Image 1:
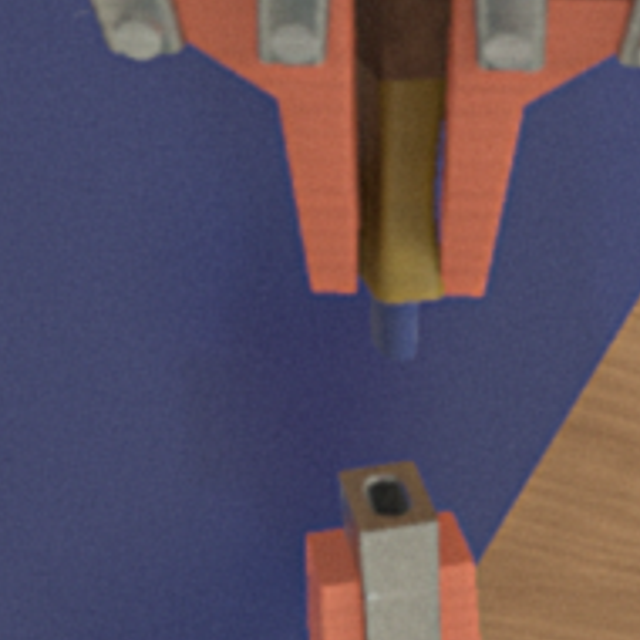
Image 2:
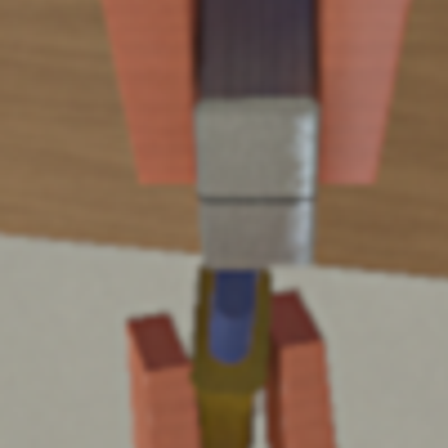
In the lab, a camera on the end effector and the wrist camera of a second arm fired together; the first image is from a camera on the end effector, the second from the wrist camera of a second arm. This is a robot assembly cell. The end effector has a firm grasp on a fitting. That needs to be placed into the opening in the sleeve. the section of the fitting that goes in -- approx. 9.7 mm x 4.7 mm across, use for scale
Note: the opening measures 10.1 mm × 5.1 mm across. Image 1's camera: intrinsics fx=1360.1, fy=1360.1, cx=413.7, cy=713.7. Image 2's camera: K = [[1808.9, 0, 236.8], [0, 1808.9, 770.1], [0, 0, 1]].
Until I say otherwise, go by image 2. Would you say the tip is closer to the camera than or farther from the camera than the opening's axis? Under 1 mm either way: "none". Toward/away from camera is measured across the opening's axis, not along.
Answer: farther
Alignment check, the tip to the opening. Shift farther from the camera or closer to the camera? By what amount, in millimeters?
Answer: closer, 3.6 mm
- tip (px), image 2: (235, 283)
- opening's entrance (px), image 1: (387, 495)
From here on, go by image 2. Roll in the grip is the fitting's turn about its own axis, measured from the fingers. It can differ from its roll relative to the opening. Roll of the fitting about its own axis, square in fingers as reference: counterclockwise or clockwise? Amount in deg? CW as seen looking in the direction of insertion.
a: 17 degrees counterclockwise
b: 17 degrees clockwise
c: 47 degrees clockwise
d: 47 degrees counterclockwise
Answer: a
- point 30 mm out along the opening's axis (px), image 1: (376, 296)
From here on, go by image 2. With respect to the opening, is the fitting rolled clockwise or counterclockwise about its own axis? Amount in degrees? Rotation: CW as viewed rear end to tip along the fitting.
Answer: counterclockwise, 4 degrees
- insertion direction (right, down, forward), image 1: [0.03, 0.74, 0.68]
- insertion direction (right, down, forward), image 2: [-0.01, -0.30, -0.95]
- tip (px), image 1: (393, 346)
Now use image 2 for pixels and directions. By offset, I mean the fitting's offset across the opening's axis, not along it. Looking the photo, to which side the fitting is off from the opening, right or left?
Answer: Left
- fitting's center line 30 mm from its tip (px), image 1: (397, 109)
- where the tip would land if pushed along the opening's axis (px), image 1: (399, 479)
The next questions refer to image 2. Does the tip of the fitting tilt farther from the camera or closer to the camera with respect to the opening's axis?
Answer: closer
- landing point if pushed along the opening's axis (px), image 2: (232, 167)
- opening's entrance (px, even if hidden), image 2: (257, 197)
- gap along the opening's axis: 21.0 mm
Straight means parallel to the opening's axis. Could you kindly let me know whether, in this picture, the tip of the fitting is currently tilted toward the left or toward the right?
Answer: The tip is tilted toward the right.
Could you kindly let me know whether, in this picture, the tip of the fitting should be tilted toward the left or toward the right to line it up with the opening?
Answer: The tip should be tilted toward the left.
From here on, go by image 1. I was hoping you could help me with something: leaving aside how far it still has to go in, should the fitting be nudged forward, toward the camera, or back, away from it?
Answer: forward
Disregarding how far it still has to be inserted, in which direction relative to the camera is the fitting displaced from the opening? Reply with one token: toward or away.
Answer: away
